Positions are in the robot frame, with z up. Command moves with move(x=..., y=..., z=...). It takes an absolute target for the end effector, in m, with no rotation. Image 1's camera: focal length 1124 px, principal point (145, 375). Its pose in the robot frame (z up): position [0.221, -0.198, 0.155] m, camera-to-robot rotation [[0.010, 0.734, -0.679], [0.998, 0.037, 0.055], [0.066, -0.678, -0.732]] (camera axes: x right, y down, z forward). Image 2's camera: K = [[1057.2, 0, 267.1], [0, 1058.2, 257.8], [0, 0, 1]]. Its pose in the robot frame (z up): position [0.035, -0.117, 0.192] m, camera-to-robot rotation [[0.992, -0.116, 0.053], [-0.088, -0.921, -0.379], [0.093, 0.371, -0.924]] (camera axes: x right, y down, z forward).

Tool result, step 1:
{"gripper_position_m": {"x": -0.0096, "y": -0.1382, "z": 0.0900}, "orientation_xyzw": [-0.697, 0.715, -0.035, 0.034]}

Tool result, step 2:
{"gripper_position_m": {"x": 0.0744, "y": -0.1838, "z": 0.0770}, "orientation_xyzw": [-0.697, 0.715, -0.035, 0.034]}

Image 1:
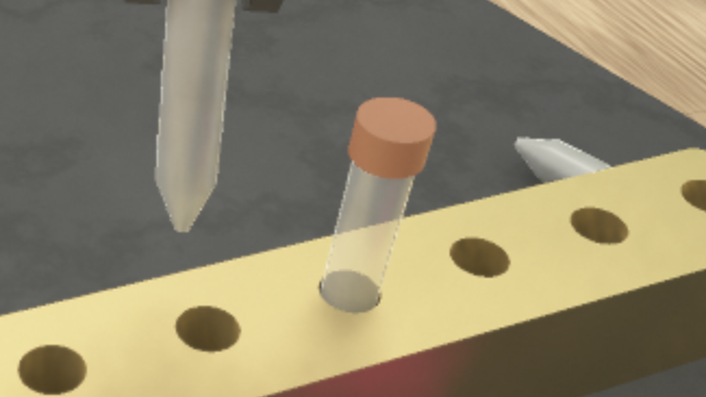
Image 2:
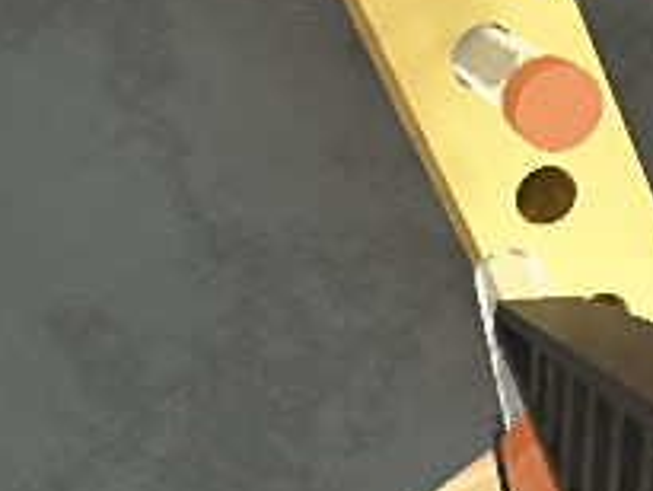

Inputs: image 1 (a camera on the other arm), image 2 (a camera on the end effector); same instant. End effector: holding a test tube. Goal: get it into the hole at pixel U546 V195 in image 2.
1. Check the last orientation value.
[-0.697, 0.715, -0.035, 0.034]

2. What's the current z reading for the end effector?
0.0770

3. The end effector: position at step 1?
{"x": -0.0096, "y": -0.1382, "z": 0.0900}
